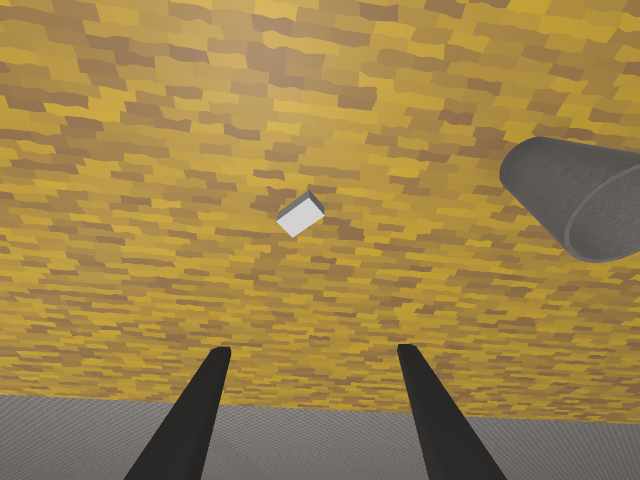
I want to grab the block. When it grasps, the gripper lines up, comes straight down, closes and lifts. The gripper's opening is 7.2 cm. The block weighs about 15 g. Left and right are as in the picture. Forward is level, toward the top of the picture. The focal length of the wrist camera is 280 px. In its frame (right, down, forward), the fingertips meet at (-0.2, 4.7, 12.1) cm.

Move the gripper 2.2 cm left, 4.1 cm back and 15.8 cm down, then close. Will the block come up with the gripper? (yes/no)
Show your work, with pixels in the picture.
Open fingertips: (255, 235) and (328, 234)
Their height above the table: 1.6 cm
Way in: clear.
The fingers overlap it by 0.3 cm from their tips.
They meet a corner or a slope.
That's too steep for friction to hold.
Answer: no

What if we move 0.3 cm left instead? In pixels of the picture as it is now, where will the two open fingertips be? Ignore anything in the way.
(224, 350) and (391, 347)

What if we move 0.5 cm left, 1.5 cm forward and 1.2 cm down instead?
(220, 305) and (385, 302)
